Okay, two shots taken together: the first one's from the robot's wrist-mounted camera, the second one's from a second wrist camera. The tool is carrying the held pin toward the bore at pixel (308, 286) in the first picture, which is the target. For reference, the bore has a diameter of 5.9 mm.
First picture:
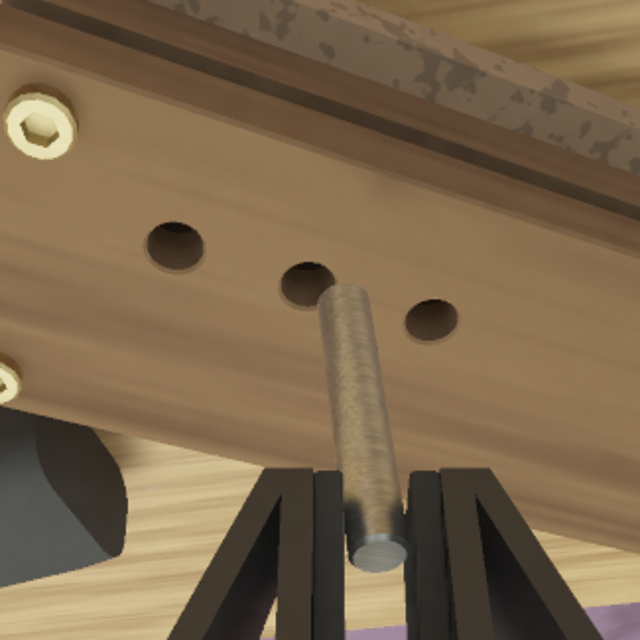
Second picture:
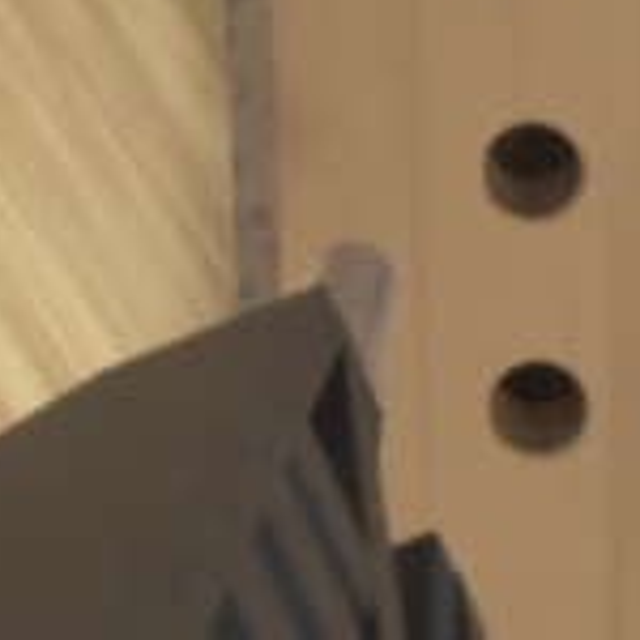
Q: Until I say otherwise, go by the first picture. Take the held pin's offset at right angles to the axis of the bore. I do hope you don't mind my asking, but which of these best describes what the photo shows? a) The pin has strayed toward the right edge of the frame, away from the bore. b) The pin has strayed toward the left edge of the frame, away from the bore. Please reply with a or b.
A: a
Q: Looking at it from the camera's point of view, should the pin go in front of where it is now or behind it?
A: behind
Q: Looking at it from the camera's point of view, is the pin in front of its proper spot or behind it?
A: front
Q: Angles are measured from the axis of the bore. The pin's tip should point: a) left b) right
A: b
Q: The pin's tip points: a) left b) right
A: a
